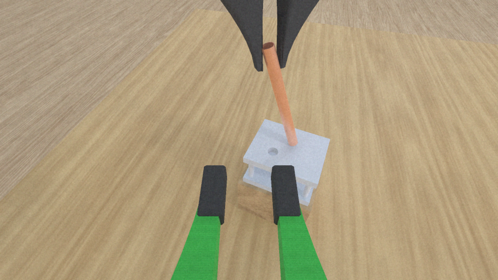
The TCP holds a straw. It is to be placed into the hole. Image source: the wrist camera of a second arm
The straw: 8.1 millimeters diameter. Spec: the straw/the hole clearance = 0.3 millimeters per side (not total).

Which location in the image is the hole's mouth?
(272, 151)

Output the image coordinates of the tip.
(293, 142)

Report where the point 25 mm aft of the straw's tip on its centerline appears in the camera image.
(287, 122)

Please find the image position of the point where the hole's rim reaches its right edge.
(278, 152)

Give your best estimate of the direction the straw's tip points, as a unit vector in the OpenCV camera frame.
[0.30, 0.64, 0.71]

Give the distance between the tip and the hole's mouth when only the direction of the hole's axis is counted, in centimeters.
0.2

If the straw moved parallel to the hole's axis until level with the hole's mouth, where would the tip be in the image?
(292, 143)

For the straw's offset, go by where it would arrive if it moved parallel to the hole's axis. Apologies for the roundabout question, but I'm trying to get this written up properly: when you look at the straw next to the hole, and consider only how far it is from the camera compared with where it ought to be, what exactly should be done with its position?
Move it closer to the camera

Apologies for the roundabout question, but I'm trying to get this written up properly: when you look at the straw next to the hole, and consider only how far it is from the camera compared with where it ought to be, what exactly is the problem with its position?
It's too far from the camera

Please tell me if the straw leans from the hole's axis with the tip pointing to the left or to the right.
Right

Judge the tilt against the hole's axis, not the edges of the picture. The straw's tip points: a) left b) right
b

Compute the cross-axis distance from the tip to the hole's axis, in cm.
2.0
